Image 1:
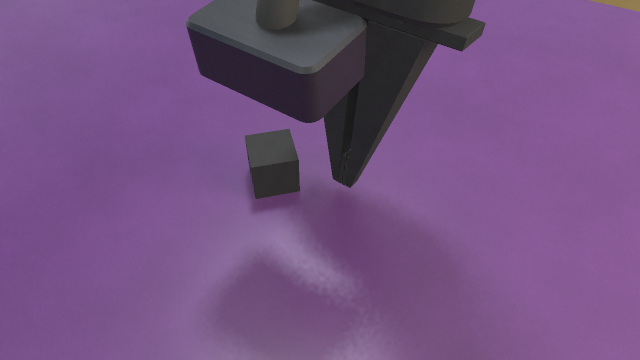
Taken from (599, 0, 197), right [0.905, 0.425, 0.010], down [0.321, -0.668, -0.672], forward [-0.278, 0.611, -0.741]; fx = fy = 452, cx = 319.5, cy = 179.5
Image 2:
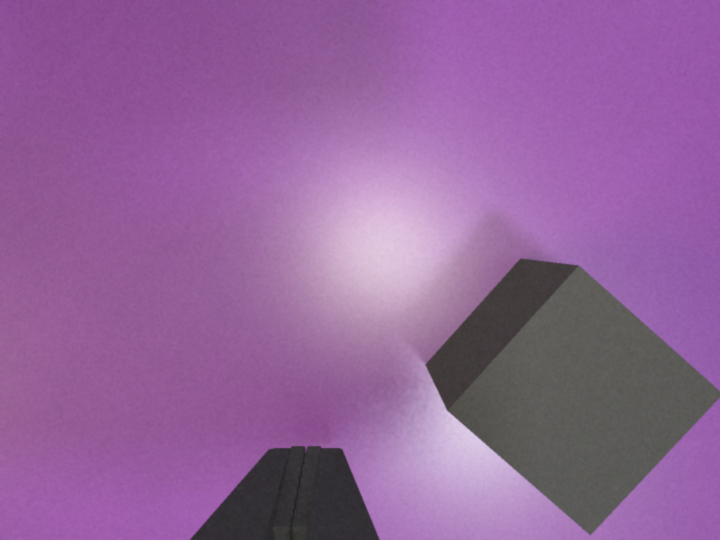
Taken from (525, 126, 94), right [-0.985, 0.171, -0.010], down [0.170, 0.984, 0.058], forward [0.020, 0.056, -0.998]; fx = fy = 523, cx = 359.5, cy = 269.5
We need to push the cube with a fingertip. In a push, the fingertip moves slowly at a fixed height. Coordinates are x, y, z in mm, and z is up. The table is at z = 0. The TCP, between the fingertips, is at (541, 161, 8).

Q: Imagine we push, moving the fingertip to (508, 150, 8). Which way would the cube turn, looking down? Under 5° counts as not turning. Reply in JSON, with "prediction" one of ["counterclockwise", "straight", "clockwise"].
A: {"prediction": "clockwise"}
